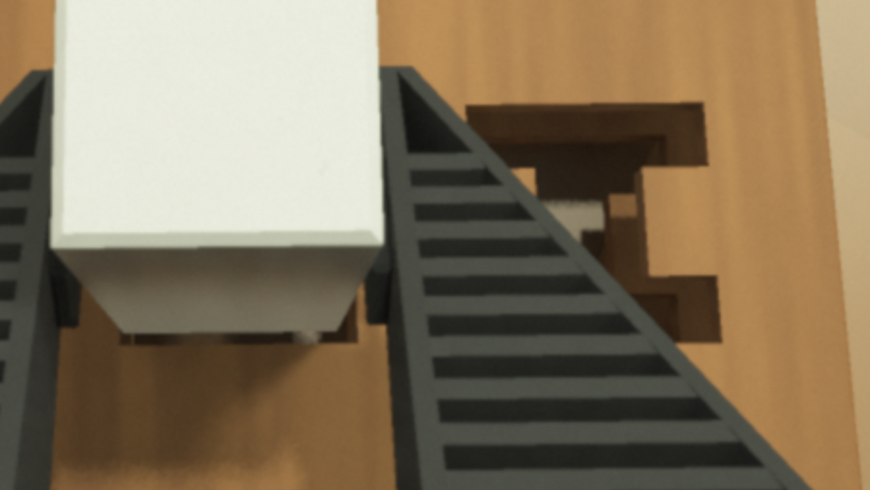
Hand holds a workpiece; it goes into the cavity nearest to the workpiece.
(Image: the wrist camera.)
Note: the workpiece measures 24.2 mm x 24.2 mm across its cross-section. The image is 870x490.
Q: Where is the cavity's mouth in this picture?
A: (237, 225)
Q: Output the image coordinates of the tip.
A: (229, 227)
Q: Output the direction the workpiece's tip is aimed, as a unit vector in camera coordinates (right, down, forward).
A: [0.00, 0.25, 0.97]
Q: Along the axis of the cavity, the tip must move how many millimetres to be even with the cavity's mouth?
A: Unclear from nearly end-on: probably 0 to 9 mm. A look from the side would help.
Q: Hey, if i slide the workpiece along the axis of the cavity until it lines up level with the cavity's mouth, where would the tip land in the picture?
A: (229, 228)
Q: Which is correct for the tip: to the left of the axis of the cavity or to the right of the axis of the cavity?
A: left
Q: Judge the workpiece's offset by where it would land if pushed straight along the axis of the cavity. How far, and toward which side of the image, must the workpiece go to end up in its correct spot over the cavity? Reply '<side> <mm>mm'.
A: right 1mm
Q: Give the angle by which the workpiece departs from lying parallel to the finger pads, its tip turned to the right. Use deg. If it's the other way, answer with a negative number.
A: 0
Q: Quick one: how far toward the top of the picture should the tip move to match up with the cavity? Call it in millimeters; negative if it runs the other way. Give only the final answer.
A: 0
